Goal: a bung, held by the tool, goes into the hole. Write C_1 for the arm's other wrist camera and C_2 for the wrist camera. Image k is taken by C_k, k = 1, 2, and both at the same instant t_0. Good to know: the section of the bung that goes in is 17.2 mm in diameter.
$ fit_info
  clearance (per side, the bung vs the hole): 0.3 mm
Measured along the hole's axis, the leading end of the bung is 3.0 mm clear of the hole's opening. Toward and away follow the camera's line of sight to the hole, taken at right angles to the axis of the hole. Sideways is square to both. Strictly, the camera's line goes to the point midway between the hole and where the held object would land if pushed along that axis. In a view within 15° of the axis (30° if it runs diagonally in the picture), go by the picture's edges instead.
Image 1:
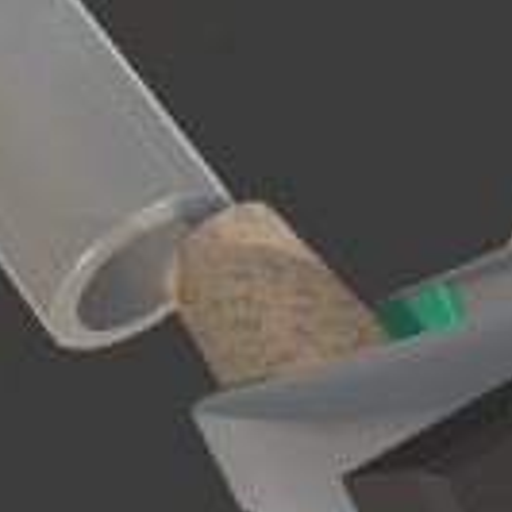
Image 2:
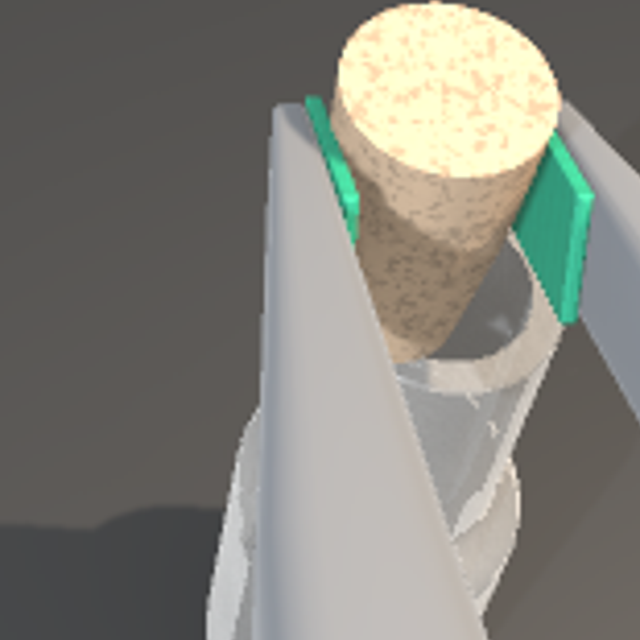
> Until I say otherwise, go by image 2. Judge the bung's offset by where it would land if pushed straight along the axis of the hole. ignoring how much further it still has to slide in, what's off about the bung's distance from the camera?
it's too close
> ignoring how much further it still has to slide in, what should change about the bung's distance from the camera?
make it farther
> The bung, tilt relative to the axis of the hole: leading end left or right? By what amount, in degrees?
0°
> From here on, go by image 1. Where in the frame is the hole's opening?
(146, 274)
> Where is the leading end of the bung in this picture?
(217, 248)
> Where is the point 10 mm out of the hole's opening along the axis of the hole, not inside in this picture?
(198, 344)
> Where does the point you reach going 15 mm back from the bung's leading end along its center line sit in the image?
(297, 355)
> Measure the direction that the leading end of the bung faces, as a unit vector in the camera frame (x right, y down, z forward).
[-0.54, -0.79, 0.30]
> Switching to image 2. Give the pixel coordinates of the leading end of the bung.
(384, 299)
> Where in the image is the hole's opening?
(442, 282)
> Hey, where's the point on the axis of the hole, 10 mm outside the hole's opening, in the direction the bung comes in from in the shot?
(460, 226)
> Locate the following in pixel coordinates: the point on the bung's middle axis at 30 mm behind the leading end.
(440, 113)
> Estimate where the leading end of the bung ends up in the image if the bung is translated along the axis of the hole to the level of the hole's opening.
(379, 315)
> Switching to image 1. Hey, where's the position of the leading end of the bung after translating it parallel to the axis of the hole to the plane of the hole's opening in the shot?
(201, 227)
